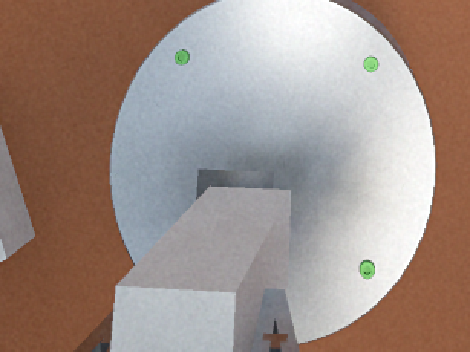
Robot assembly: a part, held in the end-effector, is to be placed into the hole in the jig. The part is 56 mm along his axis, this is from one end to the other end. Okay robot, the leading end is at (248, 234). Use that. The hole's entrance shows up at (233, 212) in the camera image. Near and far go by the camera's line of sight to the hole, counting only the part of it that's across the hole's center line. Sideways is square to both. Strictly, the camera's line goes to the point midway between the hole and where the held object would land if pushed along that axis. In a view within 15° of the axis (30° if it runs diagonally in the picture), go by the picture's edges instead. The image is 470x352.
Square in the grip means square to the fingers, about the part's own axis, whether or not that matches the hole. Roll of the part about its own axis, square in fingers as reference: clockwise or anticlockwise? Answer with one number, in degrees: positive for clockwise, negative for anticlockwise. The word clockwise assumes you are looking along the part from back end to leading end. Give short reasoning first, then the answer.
Across its leading end, its midline runs from (207, 232) to (289, 236)
Square in the fingers, that would run from (207, 232) to (289, 236)
So it's rolled about 0°
Answer: 0

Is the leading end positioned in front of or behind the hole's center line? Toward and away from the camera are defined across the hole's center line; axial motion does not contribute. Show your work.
Leading end at (248, 234), hole at (233, 212)
Gap along the axis ≈ 19.6 mm
Pushed straight in, it lands at (260, 207)
Its miss has a component of 19.3 px toward the viewer
Scale that way ≈ 4.27 px/mm
Offset = 19.3 / 4.27 = 4.5 mm
Answer: In front

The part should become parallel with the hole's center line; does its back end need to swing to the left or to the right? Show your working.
Leading end at (248, 234)
50 mm back along its center line: (181, 342)
If it were straight, that would be at (197, 343)
The difference has a component of 14.6 px to the left
At about 6.33 px/mm, that's 14.6 / 6.33 = 2.3 mm
Its back end leans asin(2.3 / 50) = 3° that way, so its leading end points to the right
Answer: Right

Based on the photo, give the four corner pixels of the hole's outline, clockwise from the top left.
(198, 169), (273, 172), (269, 258), (192, 254)

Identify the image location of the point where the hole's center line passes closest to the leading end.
(217, 240)
